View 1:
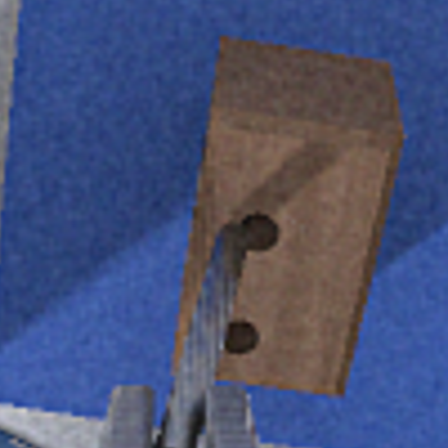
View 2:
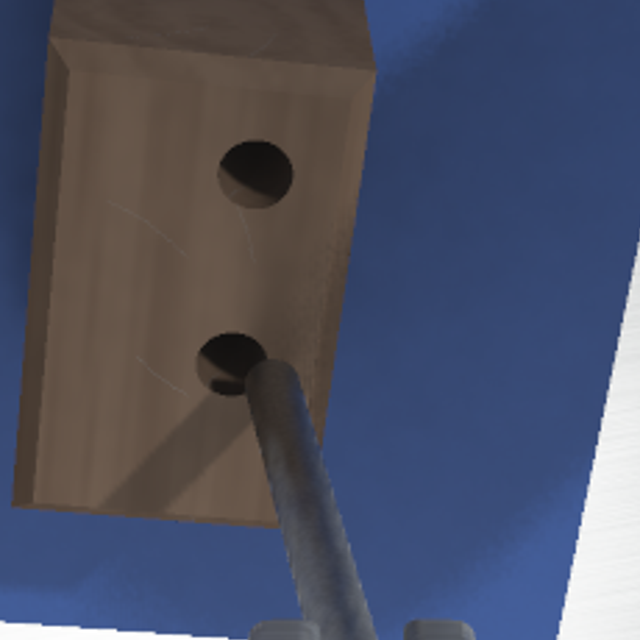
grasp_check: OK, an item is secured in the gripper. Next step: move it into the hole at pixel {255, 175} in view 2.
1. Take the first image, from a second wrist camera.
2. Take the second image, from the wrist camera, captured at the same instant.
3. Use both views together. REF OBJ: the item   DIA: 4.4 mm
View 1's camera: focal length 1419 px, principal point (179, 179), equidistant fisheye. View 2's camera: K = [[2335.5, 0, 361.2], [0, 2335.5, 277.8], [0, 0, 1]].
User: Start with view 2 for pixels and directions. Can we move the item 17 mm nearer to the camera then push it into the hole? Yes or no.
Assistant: No. Tilt the item's back end 6 degrees to the left, pivoting on its tip. Then make that move, and slide it straight in.
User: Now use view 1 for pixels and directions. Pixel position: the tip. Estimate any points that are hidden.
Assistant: (233, 236)
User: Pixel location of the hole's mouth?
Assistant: (238, 337)
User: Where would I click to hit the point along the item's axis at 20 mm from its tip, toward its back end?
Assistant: (211, 317)
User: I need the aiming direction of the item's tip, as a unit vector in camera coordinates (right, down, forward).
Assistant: [0.17, -0.45, 0.88]
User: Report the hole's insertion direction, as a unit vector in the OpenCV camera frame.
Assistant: [0.06, -0.45, 0.89]
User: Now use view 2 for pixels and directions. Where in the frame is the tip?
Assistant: (271, 383)
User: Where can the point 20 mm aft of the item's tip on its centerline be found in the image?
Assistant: (308, 514)
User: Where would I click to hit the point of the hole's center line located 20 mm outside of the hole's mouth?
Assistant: (261, 290)
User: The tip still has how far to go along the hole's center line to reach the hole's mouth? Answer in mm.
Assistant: 2 mm
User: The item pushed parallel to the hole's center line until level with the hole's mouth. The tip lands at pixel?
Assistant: (271, 370)
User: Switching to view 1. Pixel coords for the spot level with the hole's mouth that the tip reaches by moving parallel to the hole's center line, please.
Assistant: (234, 228)
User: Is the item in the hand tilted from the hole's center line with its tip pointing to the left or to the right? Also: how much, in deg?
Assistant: right, 6 degrees
